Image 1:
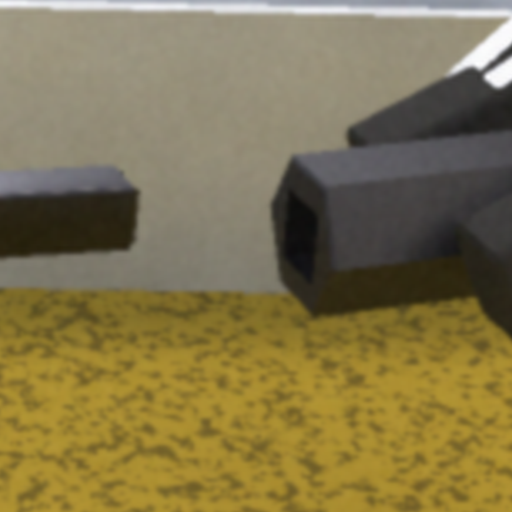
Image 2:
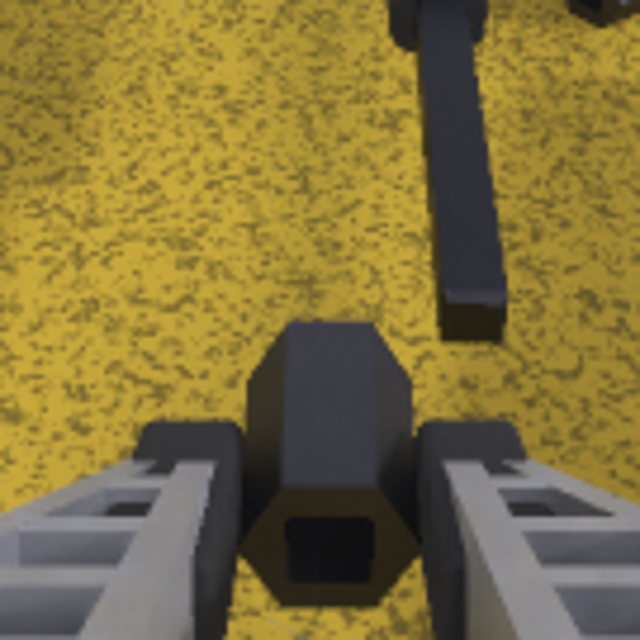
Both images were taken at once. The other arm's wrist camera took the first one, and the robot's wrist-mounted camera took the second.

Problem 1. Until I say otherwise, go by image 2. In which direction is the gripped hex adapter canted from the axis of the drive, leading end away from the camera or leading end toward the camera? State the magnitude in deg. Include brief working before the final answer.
Leading end at [329, 377]
20 mm back along its center line: [329, 529]
If it were straight, that would be at [329, 539]
The difference has a component of 10.1 px toward the camera
At about 9.17 px/mm, that's 10.1 / 9.17 = 1.1 mm
Its tail end leans asin(1.1 / 20) = 3° that way, so its leading end points away from the camera
=> 3 degrees away
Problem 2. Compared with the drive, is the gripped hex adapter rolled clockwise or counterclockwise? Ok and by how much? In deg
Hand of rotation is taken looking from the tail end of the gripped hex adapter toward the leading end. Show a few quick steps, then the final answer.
Across its leading end, its midline runs from [252, 377] to [406, 377]
Matched to the drive, that would run from [252, 376] to [406, 379]
So it's rolled about 1° counterclockwise
=> 1 degree counterclockwise
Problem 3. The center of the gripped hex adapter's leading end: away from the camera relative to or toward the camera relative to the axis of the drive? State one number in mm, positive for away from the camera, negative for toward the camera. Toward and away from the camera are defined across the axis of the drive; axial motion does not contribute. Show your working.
Image 2: leading end at [329, 377], drive at [474, 323]
Image 1: leading end at [300, 236], drive at [129, 207]
Let g be the gap along the axis, d the offset away from image 2's camera, and s the offset to the right in image 2
s ≈ -13.4 mm
In image 2 it looks 3.4 mm out along the axis: 0.61 g + 0.79 d + 0.06 s = 3.4
In image 1 it looks 14.8 mm out along the axis: 0.94 g - 0.16 d - 0.3 s = 14.8
Solving: g = 10.9 mm, d = -3.1 mm
=> -3.1
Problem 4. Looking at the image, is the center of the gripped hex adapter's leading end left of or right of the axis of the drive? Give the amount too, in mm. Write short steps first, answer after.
Leading end at [329, 377], drive at [474, 323]
Gap along the axis ≈ 10.9 mm
Pushed straight on, it lands at [329, 303]
Its miss has a component of 142.9 px left
Scale that way ≈ 10.63 px/mm
Offset = 142.9 / 10.63 = 13.4 mm
=> 13.4 mm left
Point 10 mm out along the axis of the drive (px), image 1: [230, 201]
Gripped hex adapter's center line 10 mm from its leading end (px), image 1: [405, 224]
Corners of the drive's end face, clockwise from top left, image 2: [448, 300], [504, 301], [499, 345], [444, 344]
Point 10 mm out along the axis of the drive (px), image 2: [481, 391]
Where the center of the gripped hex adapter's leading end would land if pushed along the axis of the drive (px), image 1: [183, 243]
